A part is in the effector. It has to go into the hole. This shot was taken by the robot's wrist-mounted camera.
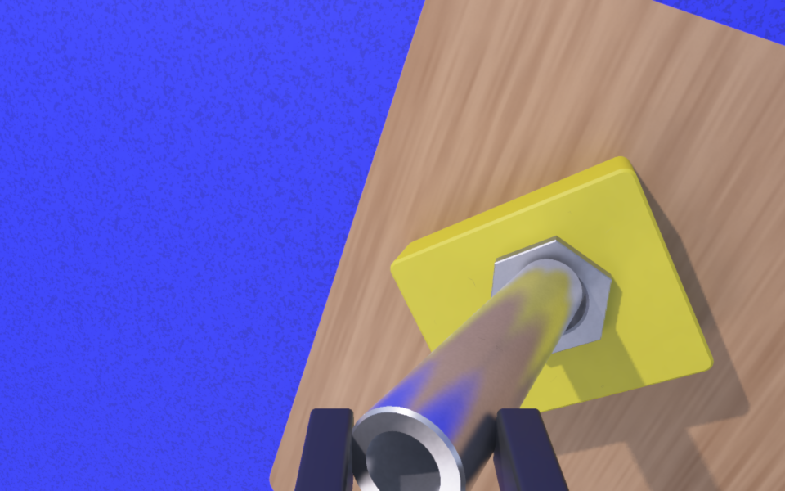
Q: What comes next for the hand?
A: Tilt the part's back end 10° right and 5° away from the camera, pivoting on its tip. Shift the part 6.3 mm away from the camera. Then guide it straight in.
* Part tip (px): (548, 291)
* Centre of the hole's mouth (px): (547, 301)
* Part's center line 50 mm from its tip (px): (512, 334)
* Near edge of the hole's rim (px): (551, 266)
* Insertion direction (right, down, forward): [0.30, -0.31, 0.90]
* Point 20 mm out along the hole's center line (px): (544, 322)
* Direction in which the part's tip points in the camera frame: [0.46, -0.20, 0.87]
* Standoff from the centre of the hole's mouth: 4.6 mm
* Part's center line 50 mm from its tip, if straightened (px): (540, 352)
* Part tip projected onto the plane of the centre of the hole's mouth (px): (548, 286)
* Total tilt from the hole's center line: 11°
